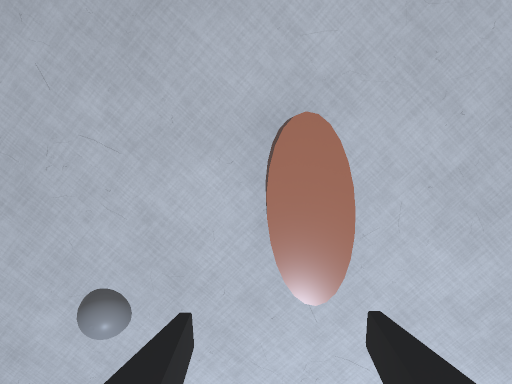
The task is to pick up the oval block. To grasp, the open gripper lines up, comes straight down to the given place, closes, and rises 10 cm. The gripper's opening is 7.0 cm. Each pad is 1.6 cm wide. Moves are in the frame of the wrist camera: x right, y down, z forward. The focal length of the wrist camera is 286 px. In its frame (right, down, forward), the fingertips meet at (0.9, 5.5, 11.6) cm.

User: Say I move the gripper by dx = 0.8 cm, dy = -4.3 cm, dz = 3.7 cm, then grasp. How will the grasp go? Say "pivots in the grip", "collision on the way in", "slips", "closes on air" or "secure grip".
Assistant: secure grip

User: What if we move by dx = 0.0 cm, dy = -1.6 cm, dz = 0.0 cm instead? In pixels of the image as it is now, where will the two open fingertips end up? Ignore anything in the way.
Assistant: (193, 289) and (366, 287)

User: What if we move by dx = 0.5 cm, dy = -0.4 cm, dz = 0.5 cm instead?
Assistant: (206, 314) and (372, 313)

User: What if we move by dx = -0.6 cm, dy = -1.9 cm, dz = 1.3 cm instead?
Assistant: (186, 274) and (341, 272)

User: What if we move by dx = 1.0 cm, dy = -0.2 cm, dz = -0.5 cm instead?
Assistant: (217, 329) and (398, 328)

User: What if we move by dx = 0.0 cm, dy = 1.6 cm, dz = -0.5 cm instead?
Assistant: (190, 376) and (371, 375)

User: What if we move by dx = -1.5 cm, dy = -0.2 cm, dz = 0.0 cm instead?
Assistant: (157, 325) and (330, 324)

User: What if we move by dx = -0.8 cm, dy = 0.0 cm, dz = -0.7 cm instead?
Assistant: (168, 338) and (353, 337)
